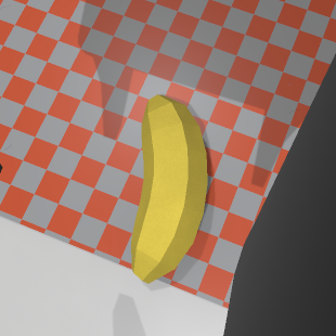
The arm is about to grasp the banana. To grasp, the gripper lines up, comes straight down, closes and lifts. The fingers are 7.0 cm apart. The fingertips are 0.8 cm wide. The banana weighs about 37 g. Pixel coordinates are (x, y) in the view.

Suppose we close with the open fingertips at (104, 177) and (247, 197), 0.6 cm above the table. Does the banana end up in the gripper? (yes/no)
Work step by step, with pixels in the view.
Way in: clear.
The fingers overlap it by 1.9 cm from their tips.
Width at the pads: 3.0 cm
Once gripped, the pads press on it about 5° from head-on.
Weight: about 37 g
Center of mass: (169, 182), 0.3 cm horizontally from the middle of where it's gripped
The pads can hold that.
Answer: yes
